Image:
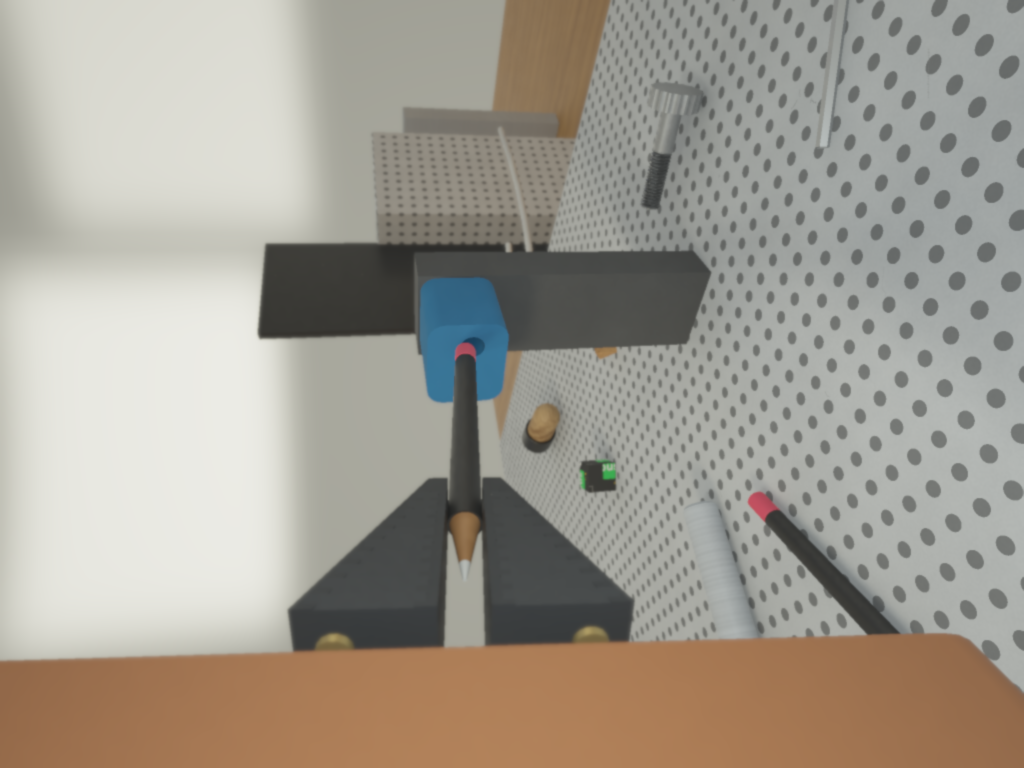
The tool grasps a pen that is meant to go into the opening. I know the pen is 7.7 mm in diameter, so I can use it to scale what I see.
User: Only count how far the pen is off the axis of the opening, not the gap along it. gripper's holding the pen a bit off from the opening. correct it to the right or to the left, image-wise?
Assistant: to the right
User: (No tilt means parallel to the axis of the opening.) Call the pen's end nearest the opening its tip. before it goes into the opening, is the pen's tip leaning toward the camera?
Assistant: no
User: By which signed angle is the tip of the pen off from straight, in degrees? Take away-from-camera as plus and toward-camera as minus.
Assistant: +20°
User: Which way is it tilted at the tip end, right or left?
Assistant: right
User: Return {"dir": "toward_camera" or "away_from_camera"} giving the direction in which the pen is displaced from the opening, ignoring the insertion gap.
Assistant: {"dir": "toward_camera"}
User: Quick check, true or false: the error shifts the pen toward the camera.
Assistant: True
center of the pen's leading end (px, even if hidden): (465, 351)
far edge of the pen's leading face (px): (466, 358)
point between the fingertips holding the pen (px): (465, 504)
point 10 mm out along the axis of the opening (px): (476, 363)
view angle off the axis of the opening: 38°
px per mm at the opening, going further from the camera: 2.0
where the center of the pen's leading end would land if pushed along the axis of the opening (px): (464, 347)
